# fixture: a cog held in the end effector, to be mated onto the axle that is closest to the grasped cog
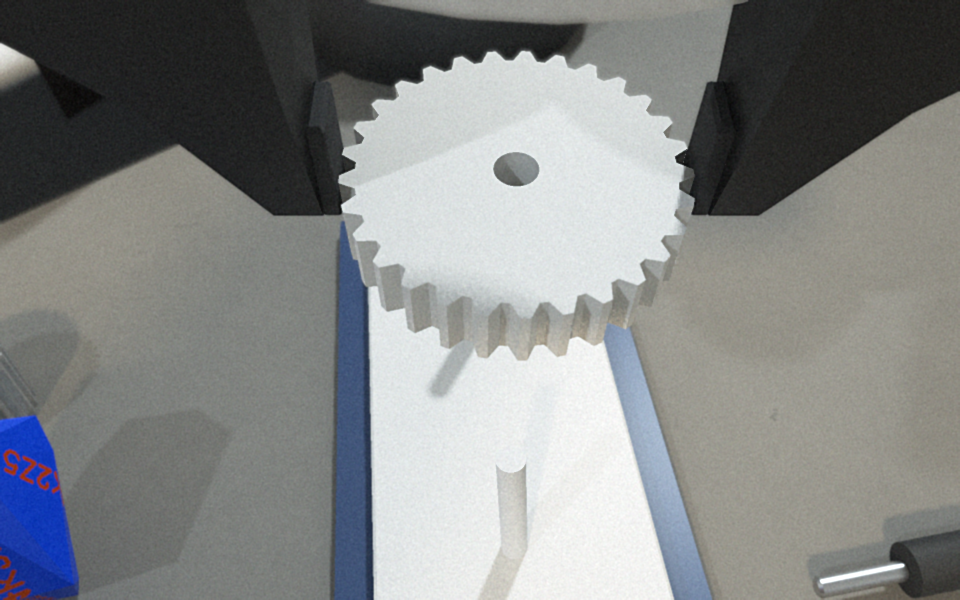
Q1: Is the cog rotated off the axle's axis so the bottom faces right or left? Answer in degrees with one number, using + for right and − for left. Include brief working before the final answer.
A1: Bottom at [513, 217]
10 mm back along its center line: [516, 163]
If it were straight, that would be at [512, 153]
The difference has a component of 4.2 px right
At about 8.47 px/mm, that's 4.2 / 8.47 = 0.5 mm
Its upper end leans asin(0.5 / 10) = 3° that way, so its bottom points left
Final answer: -3
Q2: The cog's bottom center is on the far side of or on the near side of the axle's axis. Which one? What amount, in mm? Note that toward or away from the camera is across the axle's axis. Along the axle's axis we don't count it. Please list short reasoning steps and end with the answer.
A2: Bottom at [513, 217], axle at [510, 459]
Gap along the axis ≈ 48.3 mm
Pushed straight on, it lands at [519, 432]
Its miss has a component of 25.9 px to the far side
Scale that way ≈ 5.07 px/mm
Offset = 25.9 / 5.07 = 5.1 mm
Final answer: 5.1 mm to the far side
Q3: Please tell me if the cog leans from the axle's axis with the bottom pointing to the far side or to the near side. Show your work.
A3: Bottom at [513, 217]
10 mm back along its center line: [516, 163]
If it were straight, that would be at [512, 153]
The difference has a component of 8.6 px to the near side
At about 5.19 px/mm, that's 8.6 / 5.19 = 1.7 mm
Its upper end leans asin(1.7 / 10) = 10° that way, so its bottom points to the far side
Final answer: Far side
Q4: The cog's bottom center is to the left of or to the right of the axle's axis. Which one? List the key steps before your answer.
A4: Bottom at [513, 217], axle at [510, 459]
Gap along the axis ≈ 48.3 mm
Pushed straight on, it lands at [519, 432]
Its miss has a component of 9.8 px right
Scale that way ≈ 5.98 px/mm
Offset = 9.8 / 5.98 = 1.6 mm
Final answer: Right
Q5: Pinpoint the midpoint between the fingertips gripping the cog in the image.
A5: [515, 192]
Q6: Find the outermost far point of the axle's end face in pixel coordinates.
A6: [510, 446]
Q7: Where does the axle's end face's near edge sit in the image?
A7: [511, 472]
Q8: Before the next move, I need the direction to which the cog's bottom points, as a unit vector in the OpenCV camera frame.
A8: [0.00, 0.56, 0.83]
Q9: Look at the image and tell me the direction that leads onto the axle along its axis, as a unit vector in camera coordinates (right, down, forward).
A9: [0.05, 0.68, 0.73]
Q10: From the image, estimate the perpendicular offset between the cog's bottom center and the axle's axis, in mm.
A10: 5.4
